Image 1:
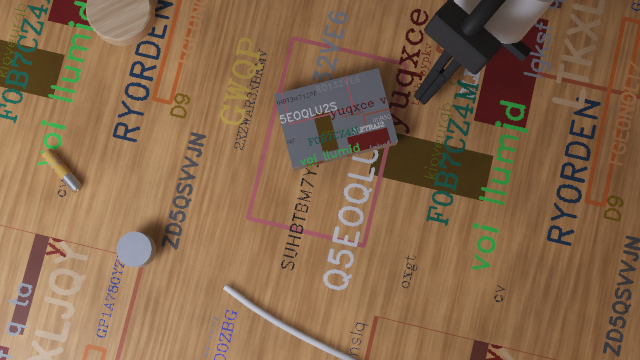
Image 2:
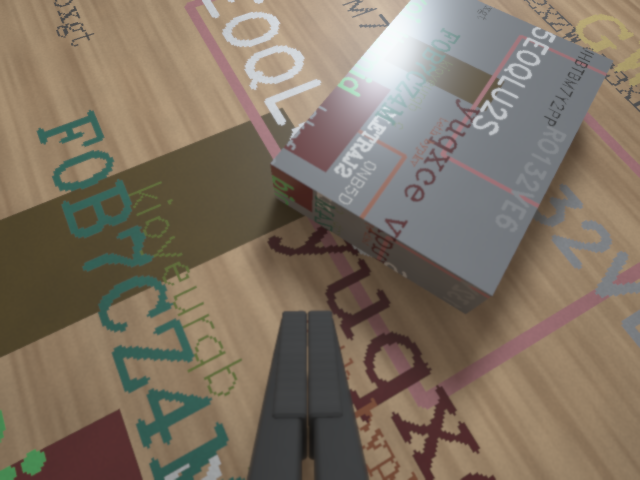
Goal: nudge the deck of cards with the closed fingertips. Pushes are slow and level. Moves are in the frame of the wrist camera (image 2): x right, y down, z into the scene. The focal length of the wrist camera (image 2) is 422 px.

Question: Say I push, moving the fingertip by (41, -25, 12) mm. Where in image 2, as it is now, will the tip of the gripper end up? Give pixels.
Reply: (452, 231)

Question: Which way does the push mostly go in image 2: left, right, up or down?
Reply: right

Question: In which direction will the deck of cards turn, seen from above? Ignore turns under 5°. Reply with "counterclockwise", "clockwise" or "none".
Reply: counterclockwise
